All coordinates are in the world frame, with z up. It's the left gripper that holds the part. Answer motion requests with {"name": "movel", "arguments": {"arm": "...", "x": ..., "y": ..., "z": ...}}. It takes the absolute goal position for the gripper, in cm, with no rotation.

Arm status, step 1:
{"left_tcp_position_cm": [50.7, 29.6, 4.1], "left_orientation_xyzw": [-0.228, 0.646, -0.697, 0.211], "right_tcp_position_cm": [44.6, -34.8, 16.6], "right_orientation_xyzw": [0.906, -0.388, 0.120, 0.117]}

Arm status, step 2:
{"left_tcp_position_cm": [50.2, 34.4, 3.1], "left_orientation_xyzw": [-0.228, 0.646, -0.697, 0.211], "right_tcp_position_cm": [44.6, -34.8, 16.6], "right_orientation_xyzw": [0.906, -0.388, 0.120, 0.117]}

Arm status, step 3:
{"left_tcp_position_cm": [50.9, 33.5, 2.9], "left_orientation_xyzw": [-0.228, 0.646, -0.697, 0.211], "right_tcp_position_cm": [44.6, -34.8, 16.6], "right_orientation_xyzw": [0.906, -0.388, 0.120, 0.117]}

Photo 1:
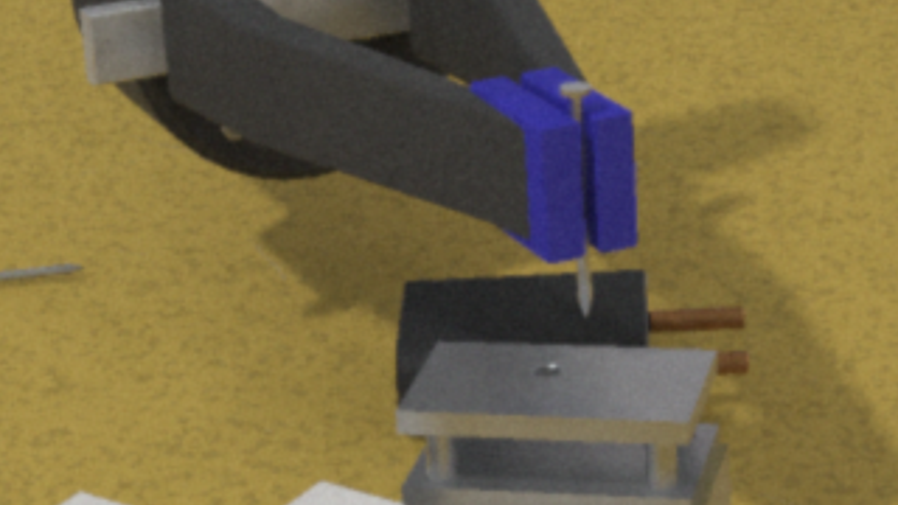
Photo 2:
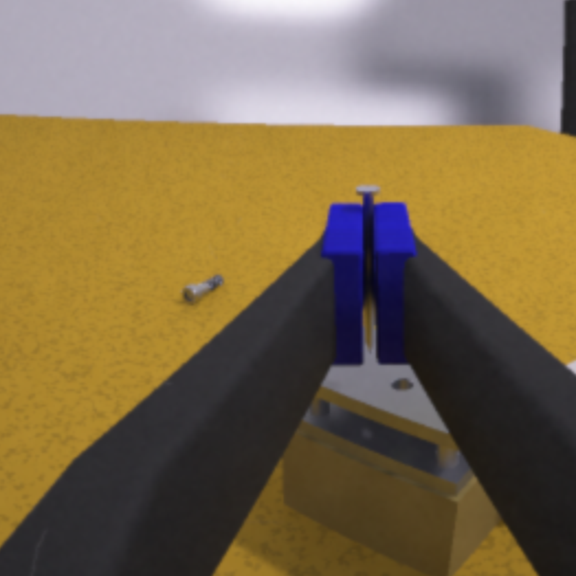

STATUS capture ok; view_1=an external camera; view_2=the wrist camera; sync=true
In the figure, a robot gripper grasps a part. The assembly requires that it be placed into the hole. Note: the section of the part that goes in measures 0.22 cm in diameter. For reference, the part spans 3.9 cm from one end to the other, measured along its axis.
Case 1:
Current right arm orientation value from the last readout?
[0.906, -0.388, 0.120, 0.117]
